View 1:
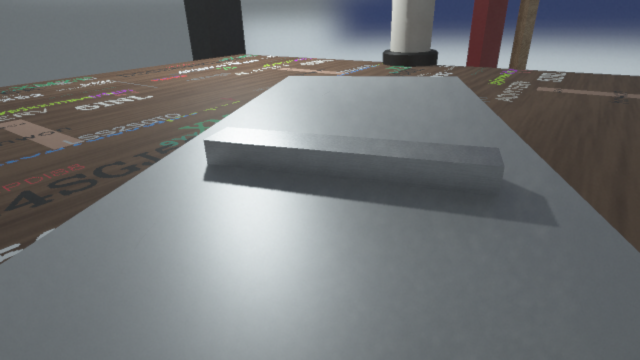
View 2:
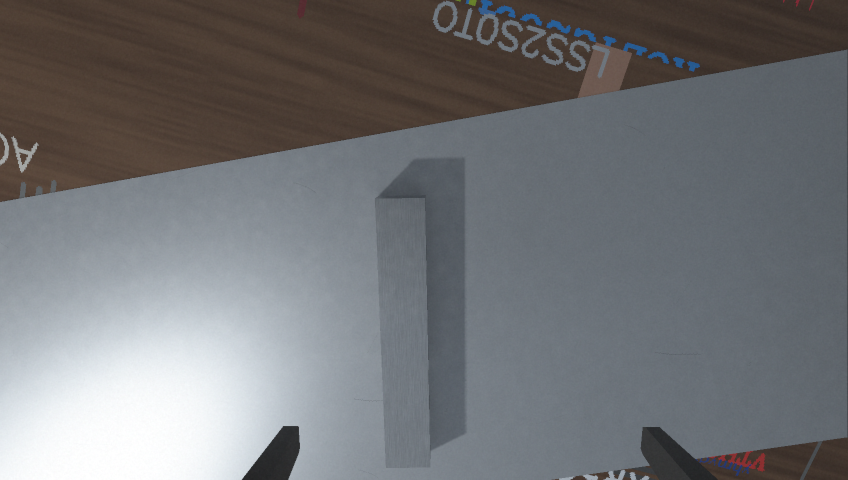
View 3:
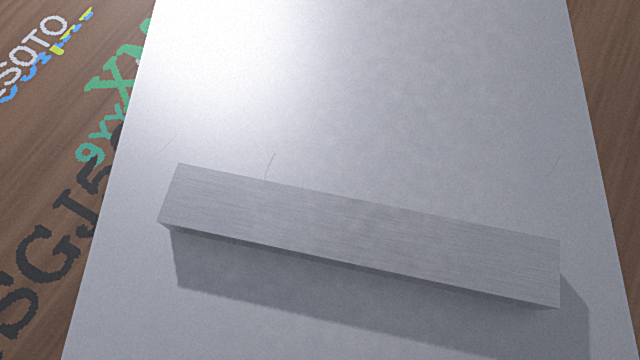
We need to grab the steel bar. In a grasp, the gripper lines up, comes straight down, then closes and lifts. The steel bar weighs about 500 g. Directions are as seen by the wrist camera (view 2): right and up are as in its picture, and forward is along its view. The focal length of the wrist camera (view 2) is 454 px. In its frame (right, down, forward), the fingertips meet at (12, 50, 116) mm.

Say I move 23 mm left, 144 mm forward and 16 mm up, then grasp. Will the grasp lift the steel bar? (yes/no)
yes

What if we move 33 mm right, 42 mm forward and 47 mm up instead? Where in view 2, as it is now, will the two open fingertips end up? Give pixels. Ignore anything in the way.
(428, 248) and (679, 247)

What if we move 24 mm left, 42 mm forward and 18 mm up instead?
(263, 332) and (514, 332)

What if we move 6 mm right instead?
(324, 436) and (666, 437)

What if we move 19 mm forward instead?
(317, 408) and (610, 409)

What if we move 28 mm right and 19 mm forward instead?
(411, 409) and (707, 410)

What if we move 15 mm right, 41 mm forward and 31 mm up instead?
(376, 296) and (629, 296)

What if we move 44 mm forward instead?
(333, 382) and (580, 382)
